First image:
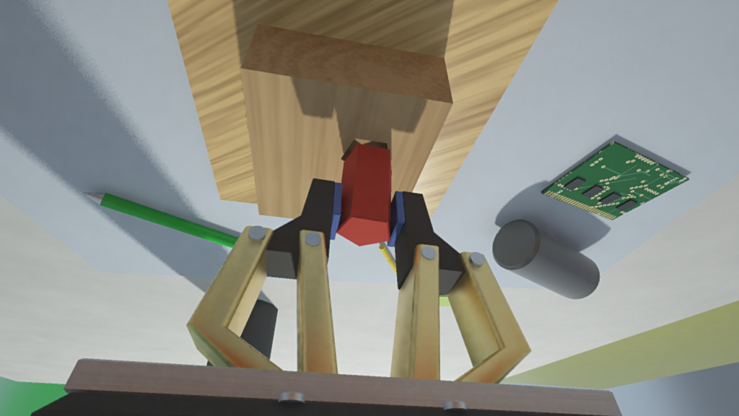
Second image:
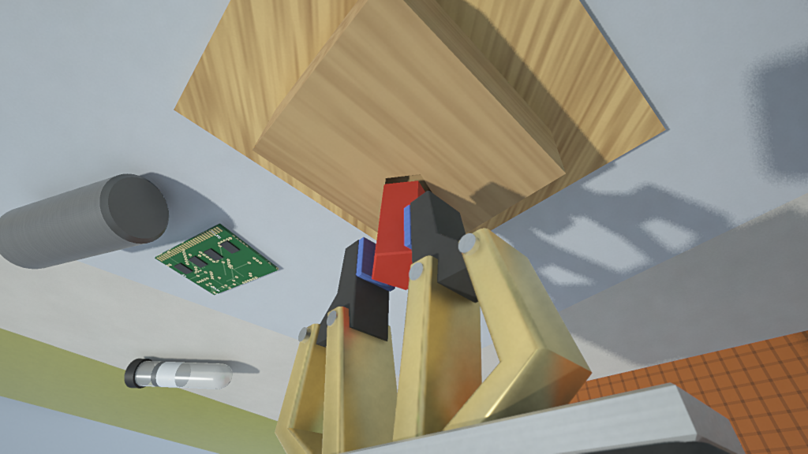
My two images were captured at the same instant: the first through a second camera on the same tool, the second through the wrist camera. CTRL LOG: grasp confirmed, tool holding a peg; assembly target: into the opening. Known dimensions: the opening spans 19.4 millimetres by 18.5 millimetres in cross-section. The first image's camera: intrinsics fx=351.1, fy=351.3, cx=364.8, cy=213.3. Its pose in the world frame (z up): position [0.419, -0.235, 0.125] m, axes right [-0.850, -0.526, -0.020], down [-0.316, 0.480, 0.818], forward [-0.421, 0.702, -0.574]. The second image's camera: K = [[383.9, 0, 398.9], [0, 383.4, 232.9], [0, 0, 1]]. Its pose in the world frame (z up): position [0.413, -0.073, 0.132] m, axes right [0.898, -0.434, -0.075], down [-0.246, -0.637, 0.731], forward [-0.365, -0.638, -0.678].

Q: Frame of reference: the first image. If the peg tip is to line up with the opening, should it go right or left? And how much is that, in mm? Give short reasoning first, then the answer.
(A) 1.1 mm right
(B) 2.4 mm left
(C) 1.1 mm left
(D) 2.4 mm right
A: Leading end at [369, 160], opening at [366, 156]
Gap along the axis ≈ 1.9 mm
Pushed straight in, it lands at [369, 157]
Its miss has a component of 2.9 px right
Scale that way ≈ 2.62 px/mm
Offset = 2.9 / 2.62 = 1.1 mm
Final answer: C
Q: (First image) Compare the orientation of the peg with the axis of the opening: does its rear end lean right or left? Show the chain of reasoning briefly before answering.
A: Leading end at [369, 160]
30 mm back along its center line: [364, 226]
If it were straight, that would be at [368, 227]
The difference has a component of 3.6 px left
At about 3.04 px/mm, that's 3.6 / 3.04 = 1.2 mm
Its rear end leans asin(1.2 / 30) = 2° that way, so its leading end points right
Final answer: left
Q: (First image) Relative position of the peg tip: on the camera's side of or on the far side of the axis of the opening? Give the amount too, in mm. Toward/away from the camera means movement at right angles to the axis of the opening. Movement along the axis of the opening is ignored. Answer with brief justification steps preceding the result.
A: The first image: leading end at [369, 160], opening at [366, 156]
The second image: leading end at [404, 199], opening at [407, 194]
Let g be the gap along the axis, d the offset away from the first image's camera, and s the offset to the right in the first image
s ≈ 1.1 mm
In the first image it looks 1.5 mm out along the axis: 0.72 g + 0.7 d = 1.5
In the second image it looks 1.9 mm out along the axis: 0.66 g - 0.37 d + 0.65 s = 1.9
Solving: g = 1.9 mm, d = 0.2 mm
Final answer: 0.2 mm to the far side
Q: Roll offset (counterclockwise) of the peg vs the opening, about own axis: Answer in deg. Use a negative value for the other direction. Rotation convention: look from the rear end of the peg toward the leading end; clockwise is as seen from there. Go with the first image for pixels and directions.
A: -1
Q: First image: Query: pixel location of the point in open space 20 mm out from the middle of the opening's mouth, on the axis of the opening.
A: [365, 198]
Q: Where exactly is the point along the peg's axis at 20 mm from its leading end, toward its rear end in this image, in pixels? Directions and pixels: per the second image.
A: [402, 241]
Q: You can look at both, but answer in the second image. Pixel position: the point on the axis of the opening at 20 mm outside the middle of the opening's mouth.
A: [403, 236]
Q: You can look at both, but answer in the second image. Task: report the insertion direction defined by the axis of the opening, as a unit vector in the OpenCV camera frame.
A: [0.08, -0.73, 0.68]
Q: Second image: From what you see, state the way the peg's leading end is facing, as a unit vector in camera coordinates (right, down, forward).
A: [0.05, -0.71, 0.70]
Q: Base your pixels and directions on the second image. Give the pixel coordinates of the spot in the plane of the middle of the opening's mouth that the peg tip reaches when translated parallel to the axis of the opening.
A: [405, 196]
